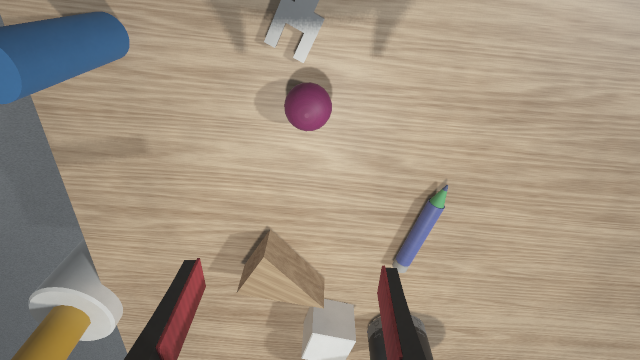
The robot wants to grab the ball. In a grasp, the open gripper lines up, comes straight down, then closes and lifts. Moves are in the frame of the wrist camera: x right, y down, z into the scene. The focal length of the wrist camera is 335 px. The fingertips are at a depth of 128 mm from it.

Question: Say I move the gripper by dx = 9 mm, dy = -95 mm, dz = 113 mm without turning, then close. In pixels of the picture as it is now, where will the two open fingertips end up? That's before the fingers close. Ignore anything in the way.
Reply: [271, 97] and [364, 100]

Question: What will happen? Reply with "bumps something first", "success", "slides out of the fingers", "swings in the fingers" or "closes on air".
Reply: success

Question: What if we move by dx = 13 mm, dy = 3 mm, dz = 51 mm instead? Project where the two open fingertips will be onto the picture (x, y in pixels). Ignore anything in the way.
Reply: [261, 250] and [386, 255]

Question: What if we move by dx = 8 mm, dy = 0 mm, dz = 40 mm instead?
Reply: [246, 250] and [380, 255]

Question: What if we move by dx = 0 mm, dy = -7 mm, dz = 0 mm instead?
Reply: [203, 254] and [379, 261]

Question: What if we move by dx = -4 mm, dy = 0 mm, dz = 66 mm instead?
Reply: [236, 240] and [352, 245]
